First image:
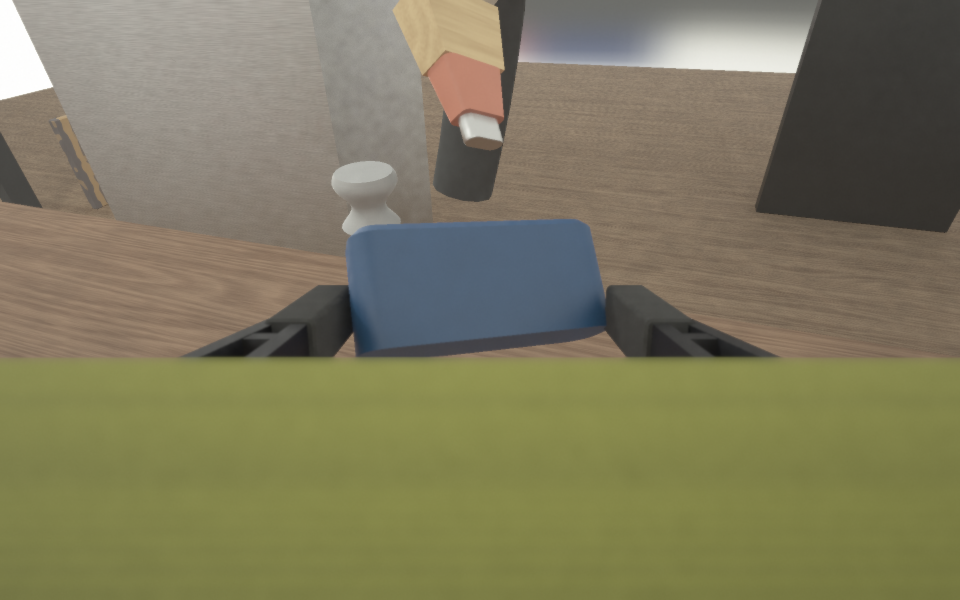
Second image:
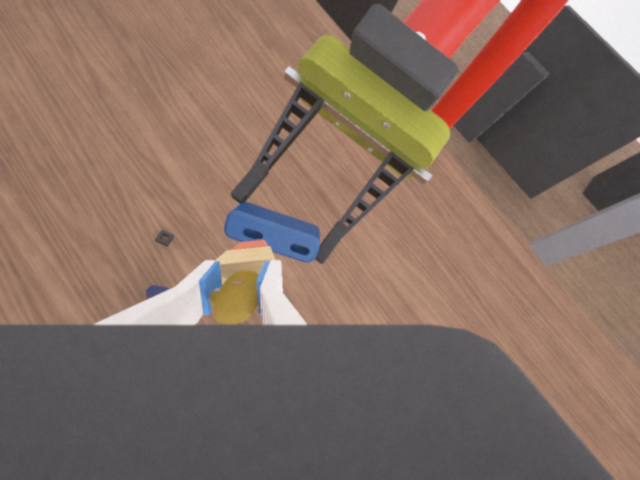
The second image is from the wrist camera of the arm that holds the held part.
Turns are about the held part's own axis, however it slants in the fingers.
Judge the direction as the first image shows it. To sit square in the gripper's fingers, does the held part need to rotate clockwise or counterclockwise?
Counterclockwise
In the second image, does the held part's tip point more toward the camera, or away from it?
Away
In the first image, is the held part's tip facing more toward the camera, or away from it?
Toward
